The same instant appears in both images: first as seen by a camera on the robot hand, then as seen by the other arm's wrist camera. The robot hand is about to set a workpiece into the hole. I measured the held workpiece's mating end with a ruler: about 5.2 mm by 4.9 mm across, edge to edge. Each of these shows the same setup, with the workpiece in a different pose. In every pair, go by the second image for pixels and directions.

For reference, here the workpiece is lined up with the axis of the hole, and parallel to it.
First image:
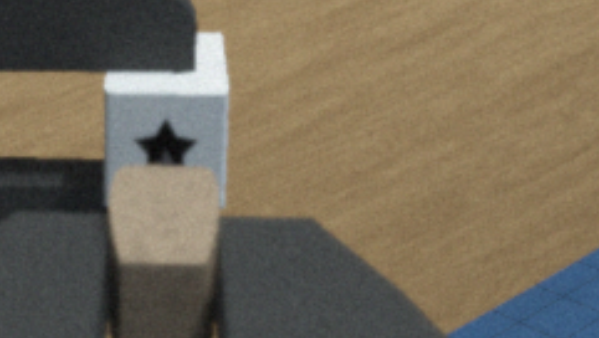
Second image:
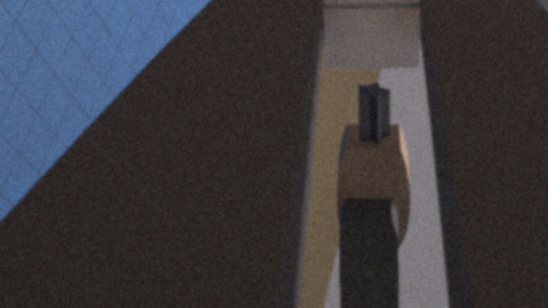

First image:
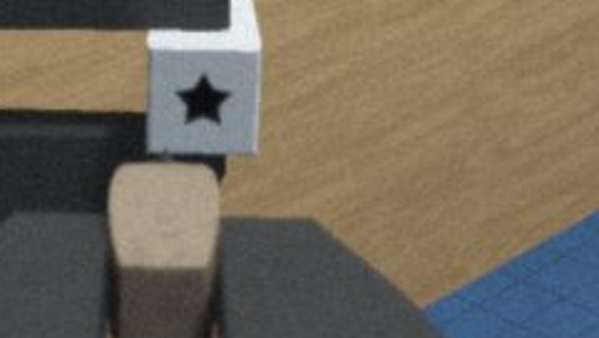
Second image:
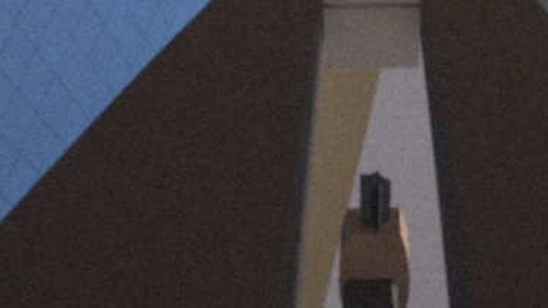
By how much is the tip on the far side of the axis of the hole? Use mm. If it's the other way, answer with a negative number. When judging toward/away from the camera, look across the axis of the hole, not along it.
-4.3

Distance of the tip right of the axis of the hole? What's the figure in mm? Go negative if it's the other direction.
0.0

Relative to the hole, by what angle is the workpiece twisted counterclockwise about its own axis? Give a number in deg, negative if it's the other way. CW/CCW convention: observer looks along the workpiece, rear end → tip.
0

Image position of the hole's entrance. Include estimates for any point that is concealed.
[372, 48]

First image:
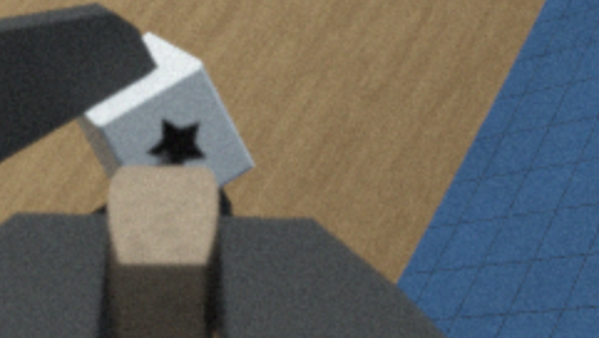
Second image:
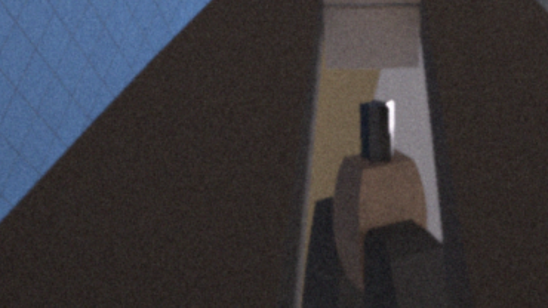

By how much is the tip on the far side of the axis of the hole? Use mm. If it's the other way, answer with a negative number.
-3.5

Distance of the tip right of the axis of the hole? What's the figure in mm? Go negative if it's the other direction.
0.7

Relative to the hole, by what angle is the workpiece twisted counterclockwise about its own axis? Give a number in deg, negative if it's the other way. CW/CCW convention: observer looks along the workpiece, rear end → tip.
-27

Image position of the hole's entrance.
[372, 48]

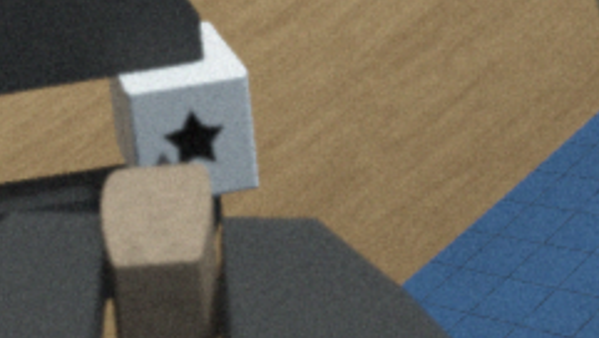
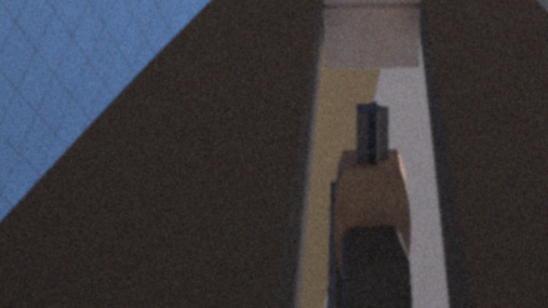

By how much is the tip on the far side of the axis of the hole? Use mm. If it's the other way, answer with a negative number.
-4.5

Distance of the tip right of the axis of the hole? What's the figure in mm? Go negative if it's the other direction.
-0.3

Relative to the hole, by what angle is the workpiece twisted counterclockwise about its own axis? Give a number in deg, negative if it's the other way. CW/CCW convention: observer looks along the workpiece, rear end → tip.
-2

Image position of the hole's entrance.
[372, 48]
